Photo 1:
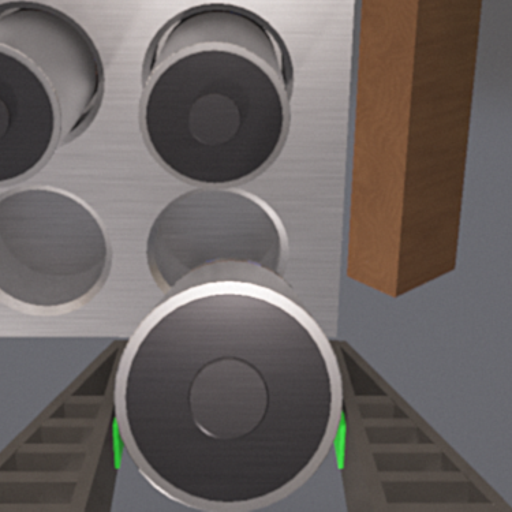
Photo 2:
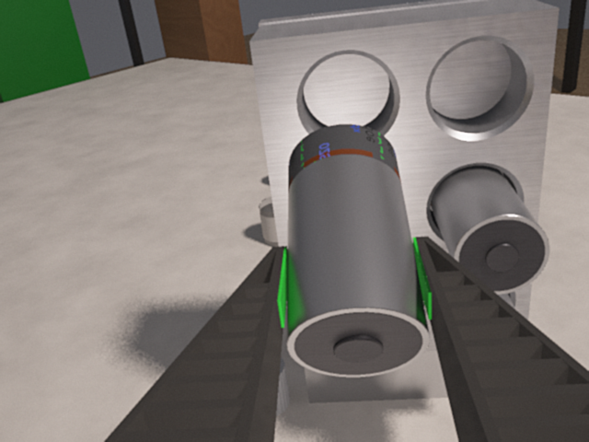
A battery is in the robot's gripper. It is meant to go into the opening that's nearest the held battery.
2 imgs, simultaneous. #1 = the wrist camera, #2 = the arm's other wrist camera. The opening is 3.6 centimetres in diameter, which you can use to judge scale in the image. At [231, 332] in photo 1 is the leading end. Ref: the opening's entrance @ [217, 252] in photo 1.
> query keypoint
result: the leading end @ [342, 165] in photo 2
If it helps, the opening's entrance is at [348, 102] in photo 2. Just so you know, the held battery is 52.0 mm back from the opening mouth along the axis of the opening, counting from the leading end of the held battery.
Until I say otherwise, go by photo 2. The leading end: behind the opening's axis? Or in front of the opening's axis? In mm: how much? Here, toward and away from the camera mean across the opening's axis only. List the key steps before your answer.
Photo 2: leading end at [342, 165], opening at [348, 102]
Photo 1: leading end at [231, 332], opening at [217, 252]
Let g be the gap along the axis, d the offset away from photo 2's camera, and s the offset to the right in photo 2
s ≈ -4.1 mm
In photo 2 it looks 18.3 mm out along the axis: 0.27 g + 0.96 d + 0.03 s = 18.3
In photo 1 it looks 17.3 mm out along the axis: 0.41 g - 0.91 d + 0.06 s = 17.3
Solving: g = 52.6 mm, d = 4.4 mm
=> Behind, 4.4 mm
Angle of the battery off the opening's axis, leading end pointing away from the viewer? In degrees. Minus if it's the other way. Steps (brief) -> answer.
If it were straight, the battery would be seen about 22° from end-on
It's seen about 44° from end-on
Its back end leans 44 - 22 = 22° away from the viewer, so its leading end points toward the viewer
=> -22
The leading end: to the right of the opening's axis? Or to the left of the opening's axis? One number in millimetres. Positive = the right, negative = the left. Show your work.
Leading end at [342, 165], opening at [348, 102]
Gap along the axis ≈ 52.0 mm
Pushed straight in, it lands at [338, 114]
Its miss has a component of 10.7 px to the left
Scale that way ≈ 2.59 px/mm
Offset = 10.7 / 2.59 = 4.1 mm
=> -4.1
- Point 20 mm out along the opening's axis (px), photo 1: [216, 285]
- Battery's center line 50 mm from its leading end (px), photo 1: [229, 380]
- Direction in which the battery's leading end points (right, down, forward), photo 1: [-0.01, 0.05, 1.00]
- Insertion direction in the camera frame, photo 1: [-0.01, -0.31, 0.95]
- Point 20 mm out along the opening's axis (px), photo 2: [350, 118]
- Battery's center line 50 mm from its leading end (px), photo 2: [354, 305]
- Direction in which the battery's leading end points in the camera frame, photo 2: [0.00, -0.74, 0.67]
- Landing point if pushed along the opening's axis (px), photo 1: [232, 238]
